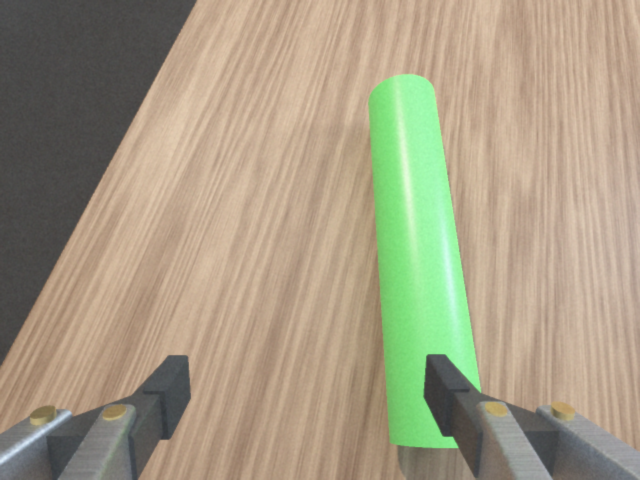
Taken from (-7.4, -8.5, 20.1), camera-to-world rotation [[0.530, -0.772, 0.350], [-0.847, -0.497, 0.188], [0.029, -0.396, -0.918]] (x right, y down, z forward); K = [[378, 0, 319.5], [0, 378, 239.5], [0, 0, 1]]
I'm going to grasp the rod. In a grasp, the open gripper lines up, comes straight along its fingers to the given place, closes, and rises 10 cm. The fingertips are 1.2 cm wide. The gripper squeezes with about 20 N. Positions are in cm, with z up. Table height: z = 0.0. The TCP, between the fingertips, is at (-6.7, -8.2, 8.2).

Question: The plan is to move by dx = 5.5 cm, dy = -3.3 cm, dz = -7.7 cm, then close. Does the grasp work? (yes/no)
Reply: yes
